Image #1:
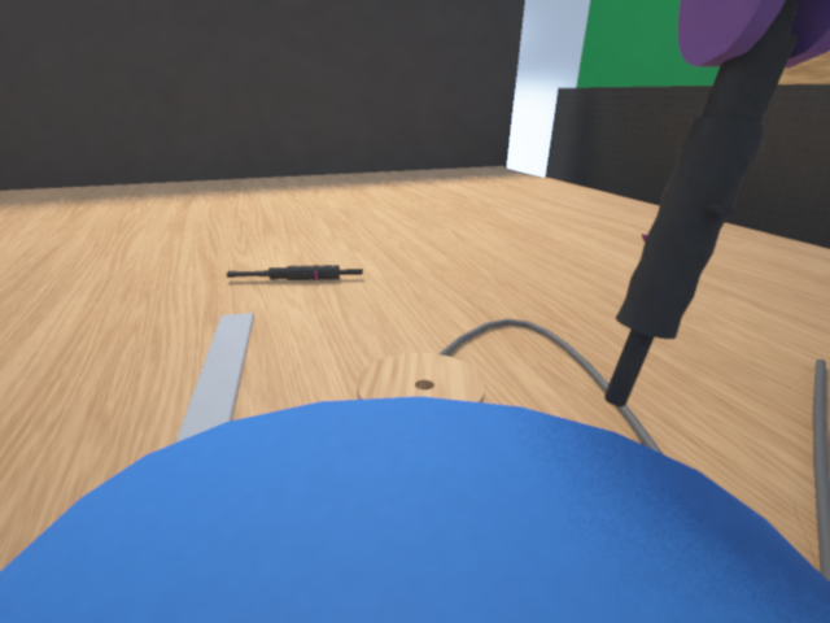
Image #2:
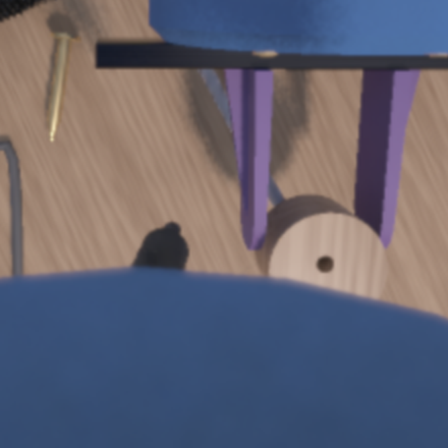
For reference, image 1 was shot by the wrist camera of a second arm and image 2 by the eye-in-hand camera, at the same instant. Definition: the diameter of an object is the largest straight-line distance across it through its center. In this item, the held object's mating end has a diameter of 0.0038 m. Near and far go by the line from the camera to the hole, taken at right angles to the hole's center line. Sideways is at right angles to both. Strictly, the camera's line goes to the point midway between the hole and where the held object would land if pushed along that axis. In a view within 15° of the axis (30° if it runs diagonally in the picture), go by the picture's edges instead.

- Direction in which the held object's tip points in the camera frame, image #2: [0.18, -0.13, 0.98]
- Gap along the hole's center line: 2.5 mm
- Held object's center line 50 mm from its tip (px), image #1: (740, 95)
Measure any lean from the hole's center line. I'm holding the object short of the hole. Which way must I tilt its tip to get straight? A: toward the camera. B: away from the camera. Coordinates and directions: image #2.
A
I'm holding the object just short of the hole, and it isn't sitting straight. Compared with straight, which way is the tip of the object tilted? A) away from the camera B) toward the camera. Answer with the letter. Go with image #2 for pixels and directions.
A
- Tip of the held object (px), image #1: (614, 401)
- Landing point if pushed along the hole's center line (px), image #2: (171, 225)
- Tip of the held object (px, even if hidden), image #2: (172, 229)
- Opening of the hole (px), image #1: (424, 384)
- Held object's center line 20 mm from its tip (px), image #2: (161, 260)
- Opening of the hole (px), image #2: (325, 264)
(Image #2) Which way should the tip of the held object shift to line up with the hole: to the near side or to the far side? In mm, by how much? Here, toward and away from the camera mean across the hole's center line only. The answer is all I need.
Far side, 24.6 mm
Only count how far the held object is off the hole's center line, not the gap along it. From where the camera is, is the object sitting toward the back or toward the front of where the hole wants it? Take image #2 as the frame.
front
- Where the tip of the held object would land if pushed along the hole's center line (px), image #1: (611, 413)
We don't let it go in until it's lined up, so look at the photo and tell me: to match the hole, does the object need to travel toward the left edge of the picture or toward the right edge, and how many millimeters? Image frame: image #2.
Toward the right edge, 24.9 mm
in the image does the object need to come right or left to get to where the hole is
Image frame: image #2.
right
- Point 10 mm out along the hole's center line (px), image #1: (425, 339)
